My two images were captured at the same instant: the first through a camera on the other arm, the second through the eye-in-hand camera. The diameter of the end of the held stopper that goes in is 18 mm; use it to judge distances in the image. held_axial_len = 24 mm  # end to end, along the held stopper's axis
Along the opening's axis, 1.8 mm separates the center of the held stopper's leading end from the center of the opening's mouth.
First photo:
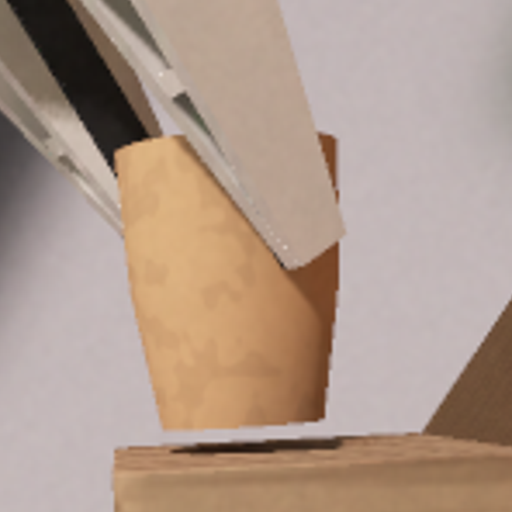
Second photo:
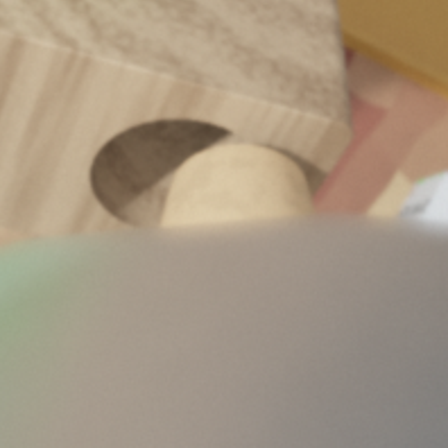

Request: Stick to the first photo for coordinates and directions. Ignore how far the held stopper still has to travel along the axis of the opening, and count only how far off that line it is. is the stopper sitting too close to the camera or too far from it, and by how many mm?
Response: too far from the camera, 5.5 mm
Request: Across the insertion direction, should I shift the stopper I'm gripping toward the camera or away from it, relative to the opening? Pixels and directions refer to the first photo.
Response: I should shift it toward the camera.
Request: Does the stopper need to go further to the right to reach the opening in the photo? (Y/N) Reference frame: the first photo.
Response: Y
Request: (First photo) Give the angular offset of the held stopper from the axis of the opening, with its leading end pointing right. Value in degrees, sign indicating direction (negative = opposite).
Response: +0.9
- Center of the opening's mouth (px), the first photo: (280, 446)
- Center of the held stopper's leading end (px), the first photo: (243, 424)
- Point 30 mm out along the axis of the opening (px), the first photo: (263, 81)
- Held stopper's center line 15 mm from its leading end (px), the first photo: (232, 250)
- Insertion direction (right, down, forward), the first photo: [0.05, 1.00, 0.03]
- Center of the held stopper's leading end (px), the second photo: (238, 191)
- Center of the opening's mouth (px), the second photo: (178, 180)
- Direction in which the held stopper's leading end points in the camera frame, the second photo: [0.00, -0.64, 0.77]
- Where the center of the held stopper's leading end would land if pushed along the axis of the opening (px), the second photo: (238, 178)
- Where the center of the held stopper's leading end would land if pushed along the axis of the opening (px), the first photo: (244, 445)
